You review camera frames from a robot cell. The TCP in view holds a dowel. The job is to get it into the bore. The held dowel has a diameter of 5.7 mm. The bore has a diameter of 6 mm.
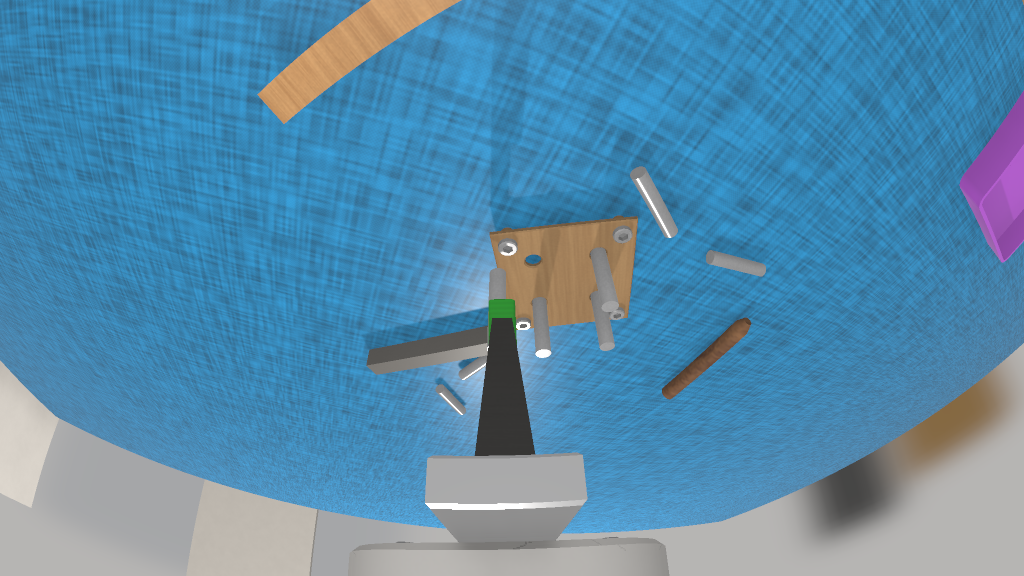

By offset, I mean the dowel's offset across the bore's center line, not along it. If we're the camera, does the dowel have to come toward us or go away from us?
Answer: away from us
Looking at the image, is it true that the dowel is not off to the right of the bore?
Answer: Yes
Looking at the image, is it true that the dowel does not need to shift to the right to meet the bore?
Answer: No
